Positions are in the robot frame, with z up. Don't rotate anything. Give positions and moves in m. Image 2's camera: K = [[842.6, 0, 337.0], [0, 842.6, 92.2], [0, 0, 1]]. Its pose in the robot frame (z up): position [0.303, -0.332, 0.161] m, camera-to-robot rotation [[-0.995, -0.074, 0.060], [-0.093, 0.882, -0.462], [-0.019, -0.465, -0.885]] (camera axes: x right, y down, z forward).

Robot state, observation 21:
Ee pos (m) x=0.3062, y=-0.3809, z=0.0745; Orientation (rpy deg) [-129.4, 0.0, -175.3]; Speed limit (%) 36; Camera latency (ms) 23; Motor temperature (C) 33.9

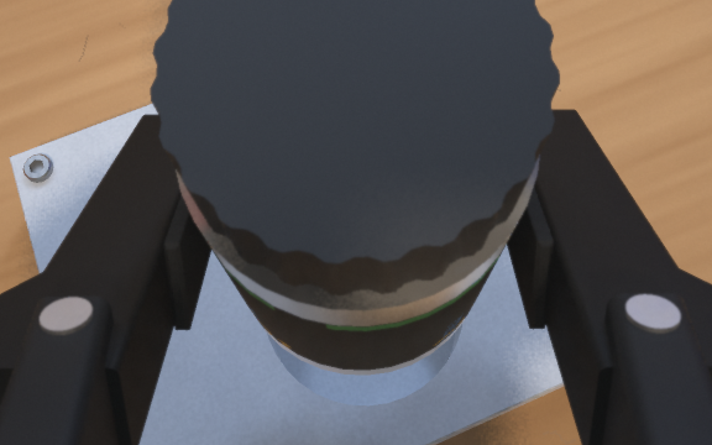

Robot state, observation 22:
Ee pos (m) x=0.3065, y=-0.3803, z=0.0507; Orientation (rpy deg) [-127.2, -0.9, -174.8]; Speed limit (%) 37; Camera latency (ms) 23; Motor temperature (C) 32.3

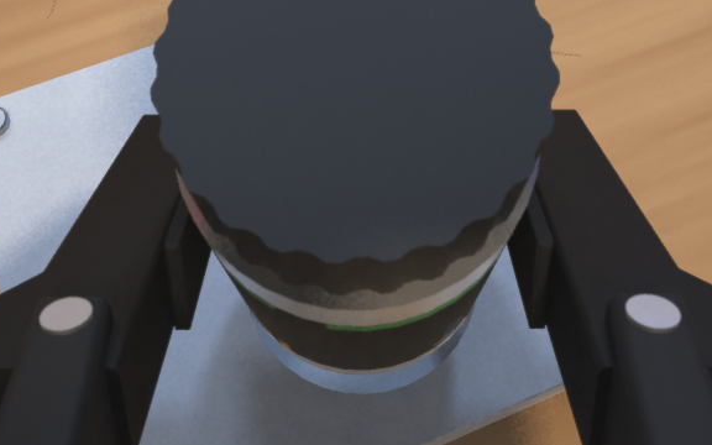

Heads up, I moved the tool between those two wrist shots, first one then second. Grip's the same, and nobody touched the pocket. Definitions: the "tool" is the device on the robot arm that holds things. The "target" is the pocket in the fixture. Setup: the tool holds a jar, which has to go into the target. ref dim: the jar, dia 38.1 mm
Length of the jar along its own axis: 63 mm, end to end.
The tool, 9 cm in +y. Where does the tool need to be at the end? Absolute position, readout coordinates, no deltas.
x=0.3065, y=-0.2903, z=0.0507
